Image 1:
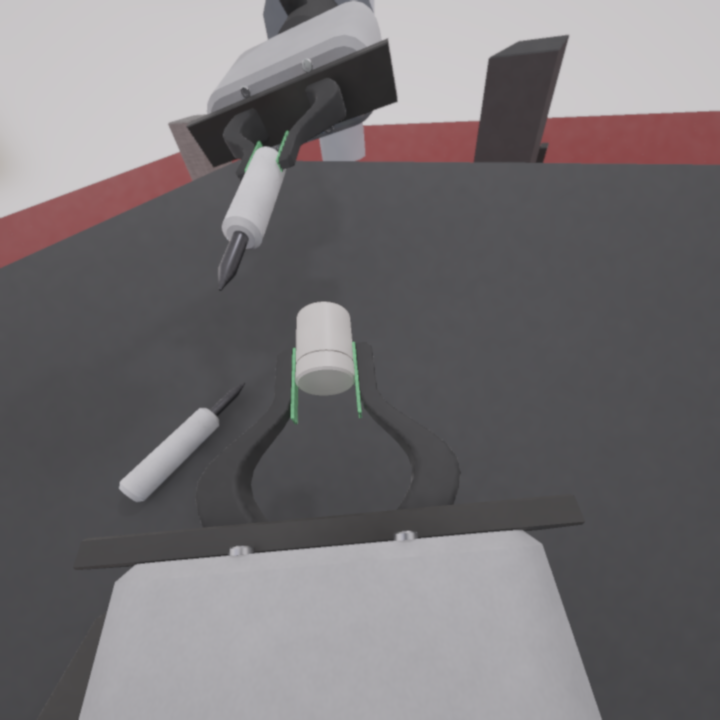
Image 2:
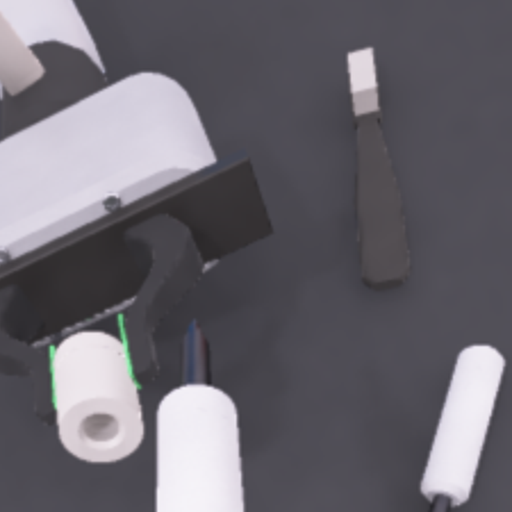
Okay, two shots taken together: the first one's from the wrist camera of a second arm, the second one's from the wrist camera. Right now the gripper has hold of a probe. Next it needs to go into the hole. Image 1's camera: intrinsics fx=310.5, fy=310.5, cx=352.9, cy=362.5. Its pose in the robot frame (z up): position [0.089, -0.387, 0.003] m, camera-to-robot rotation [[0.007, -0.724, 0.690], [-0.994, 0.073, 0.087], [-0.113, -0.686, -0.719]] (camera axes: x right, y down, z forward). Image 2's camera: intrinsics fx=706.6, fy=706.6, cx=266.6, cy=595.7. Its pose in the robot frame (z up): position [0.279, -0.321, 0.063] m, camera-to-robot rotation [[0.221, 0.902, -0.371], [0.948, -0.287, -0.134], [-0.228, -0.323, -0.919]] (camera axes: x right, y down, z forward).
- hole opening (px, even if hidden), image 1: [323, 320]
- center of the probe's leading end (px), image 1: [219, 290]
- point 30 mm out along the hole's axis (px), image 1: [321, 262]
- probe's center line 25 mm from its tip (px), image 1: [240, 238]
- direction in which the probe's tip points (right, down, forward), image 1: [-0.08, 0.86, -0.51]
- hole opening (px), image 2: [101, 431]
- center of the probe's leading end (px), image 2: [194, 321]
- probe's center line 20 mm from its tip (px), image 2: [196, 387]
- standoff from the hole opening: 2 mm
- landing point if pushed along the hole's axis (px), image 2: [192, 314]
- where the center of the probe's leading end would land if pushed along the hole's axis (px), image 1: [218, 295]
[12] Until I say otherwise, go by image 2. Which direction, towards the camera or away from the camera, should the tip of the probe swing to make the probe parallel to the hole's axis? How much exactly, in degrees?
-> away, 2 degrees
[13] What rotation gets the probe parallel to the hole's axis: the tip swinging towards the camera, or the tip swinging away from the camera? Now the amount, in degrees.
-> away, 2 degrees
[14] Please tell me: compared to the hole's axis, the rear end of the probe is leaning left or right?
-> left
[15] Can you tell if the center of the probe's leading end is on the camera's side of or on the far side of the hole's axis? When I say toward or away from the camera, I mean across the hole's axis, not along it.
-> camera's side
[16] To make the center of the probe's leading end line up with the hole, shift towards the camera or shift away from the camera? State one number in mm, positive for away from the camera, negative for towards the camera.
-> 25
